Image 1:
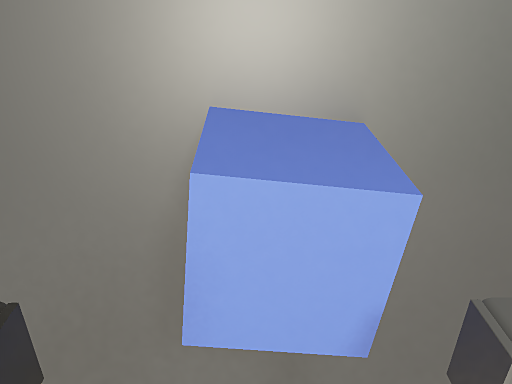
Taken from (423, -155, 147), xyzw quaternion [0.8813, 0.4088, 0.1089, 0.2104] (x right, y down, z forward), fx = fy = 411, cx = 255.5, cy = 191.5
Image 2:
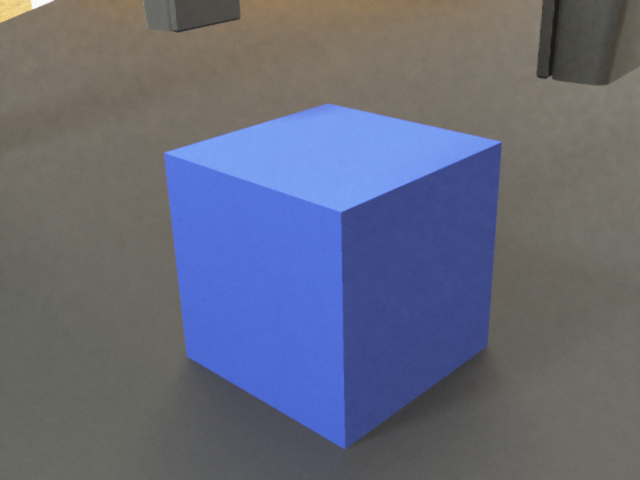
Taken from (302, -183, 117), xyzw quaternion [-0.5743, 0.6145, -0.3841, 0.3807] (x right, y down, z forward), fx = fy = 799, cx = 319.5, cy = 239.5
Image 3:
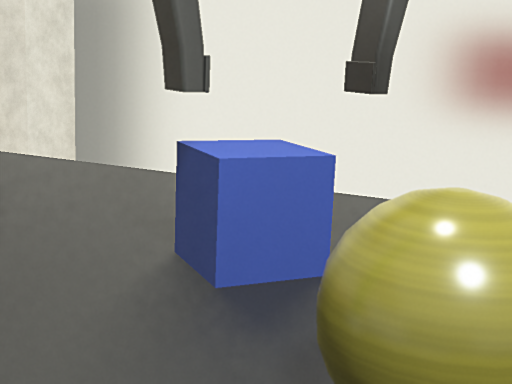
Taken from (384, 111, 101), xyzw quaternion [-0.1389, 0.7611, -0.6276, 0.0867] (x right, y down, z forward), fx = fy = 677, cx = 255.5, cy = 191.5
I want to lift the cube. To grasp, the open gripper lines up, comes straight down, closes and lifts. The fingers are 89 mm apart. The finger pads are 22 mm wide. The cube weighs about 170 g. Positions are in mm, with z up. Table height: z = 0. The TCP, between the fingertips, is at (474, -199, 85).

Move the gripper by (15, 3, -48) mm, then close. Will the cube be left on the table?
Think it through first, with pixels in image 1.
Open fingertips: (146, 245) and (420, 244)
Their height above the table: 37 mm
Way in: clear.
The fingers overlap it by 21 mm from their tips.
Width at the pads: 59 mm
Once gripped, the pads press on it about 5° from head-on.
Weight: about 170 g
Center of mass: (282, 222), 4 mm horizontally from the middle of where it's gripped
The pads can hold that.
Answer: No.

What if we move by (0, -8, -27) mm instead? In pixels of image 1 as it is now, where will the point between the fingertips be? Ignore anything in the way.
(223, 277)

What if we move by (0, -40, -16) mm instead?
(134, 365)
